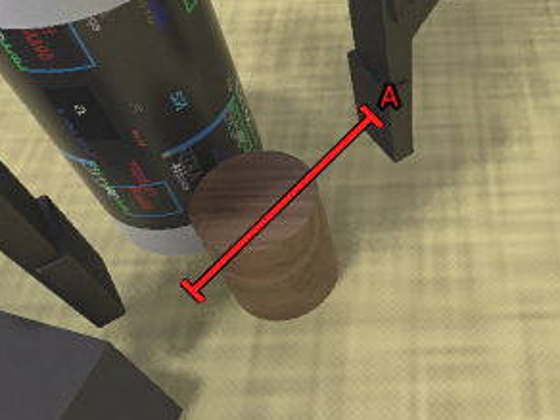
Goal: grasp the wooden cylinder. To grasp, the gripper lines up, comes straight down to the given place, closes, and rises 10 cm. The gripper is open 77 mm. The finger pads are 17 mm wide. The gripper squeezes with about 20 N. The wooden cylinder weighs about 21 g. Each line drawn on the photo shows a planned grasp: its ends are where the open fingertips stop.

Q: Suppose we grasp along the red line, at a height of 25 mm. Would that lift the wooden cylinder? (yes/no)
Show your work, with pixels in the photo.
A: Open fingertips: [192, 291] and [371, 116]
Way in: clear.
The fingers overlap it by 14 mm from their tips.
Width at the pads: 33 mm
Once gripped, the pads press on it head-on.
Weight: about 21 g
Center of mass: [271, 238], 2 mm horizontally from the middle of where it's gripped
The pads can hold that.
Answer: yes
